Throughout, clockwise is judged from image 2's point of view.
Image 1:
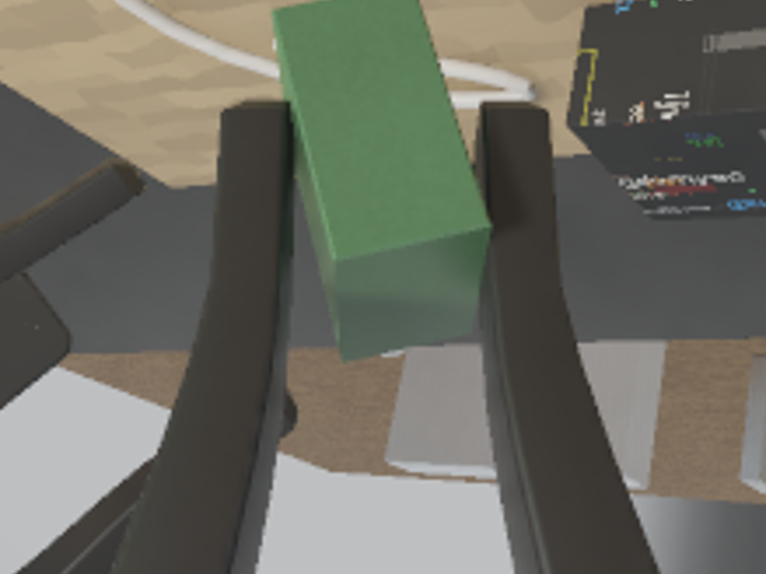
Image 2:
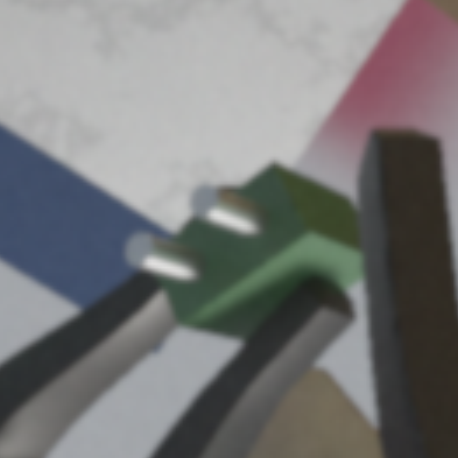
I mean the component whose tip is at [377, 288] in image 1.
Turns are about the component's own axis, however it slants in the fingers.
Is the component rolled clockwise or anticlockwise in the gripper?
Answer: Clockwise
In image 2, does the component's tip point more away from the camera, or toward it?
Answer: Toward
